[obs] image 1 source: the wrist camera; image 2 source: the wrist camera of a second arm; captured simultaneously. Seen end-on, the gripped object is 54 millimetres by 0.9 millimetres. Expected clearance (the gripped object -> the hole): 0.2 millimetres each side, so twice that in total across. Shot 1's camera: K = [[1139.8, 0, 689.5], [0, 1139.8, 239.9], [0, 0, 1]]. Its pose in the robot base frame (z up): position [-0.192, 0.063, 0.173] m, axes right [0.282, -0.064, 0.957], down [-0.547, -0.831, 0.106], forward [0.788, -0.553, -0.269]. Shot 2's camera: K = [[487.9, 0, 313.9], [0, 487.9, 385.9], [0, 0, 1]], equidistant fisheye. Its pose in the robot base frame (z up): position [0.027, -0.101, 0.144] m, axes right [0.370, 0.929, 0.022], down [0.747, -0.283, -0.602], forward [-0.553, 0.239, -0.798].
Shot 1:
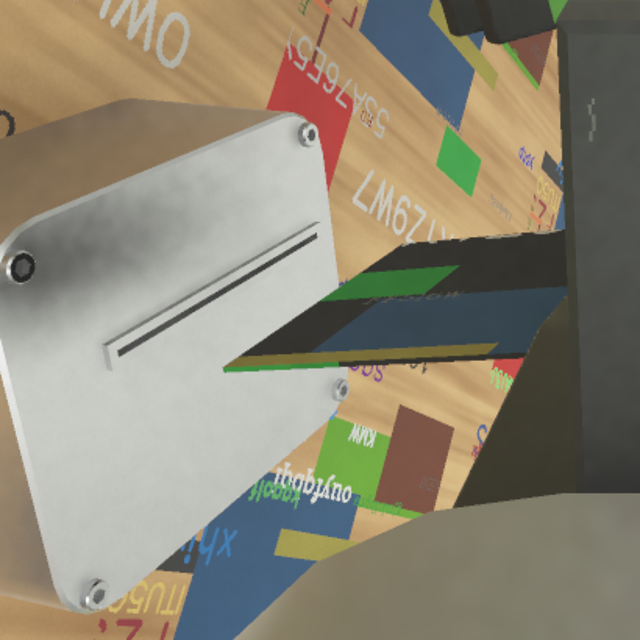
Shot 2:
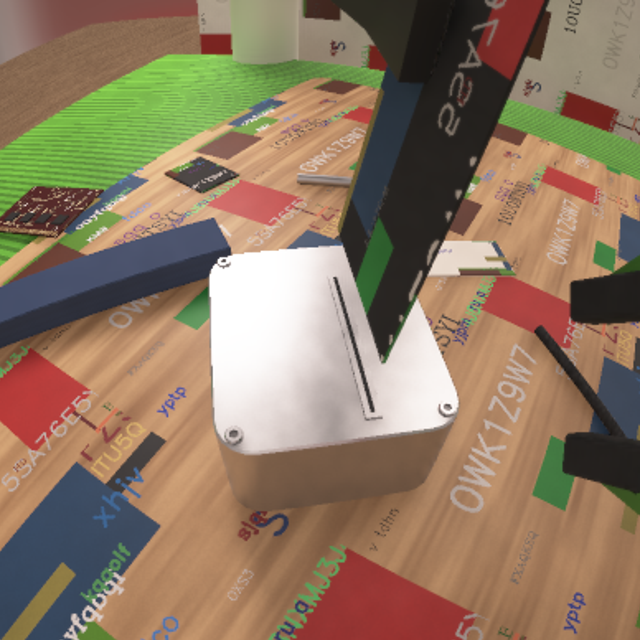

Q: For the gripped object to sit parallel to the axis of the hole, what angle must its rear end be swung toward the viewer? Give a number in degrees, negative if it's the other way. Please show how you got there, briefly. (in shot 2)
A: If it were straight, the gripped object would be seen about 49° from end-on
It's seen about 53° from end-on
Its rear end leans 53 - 49 = 4° away from the viewer, so its leading end points toward the viewer
Answer: 4
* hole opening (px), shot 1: [229, 287]
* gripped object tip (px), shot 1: [323, 300]
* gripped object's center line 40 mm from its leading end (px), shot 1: [526, 285]
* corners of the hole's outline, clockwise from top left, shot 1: [122, 347], [313, 234], [314, 239], [123, 354]
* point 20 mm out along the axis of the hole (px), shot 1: [326, 301]
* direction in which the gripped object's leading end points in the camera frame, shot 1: [-0.94, 0.08, 0.34]
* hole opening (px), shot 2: [352, 336]
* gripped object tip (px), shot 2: [357, 286]
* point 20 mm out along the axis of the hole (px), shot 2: [357, 284]
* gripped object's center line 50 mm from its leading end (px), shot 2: [420, 112]
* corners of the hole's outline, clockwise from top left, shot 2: [333, 278], [337, 278], [374, 408], [369, 409]
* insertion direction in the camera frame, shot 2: [-0.02, 0.60, 0.80]
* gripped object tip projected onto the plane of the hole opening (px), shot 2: [352, 336]
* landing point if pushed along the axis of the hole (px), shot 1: [229, 287]
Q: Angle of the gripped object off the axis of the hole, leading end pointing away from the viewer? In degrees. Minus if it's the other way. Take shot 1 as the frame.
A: 5
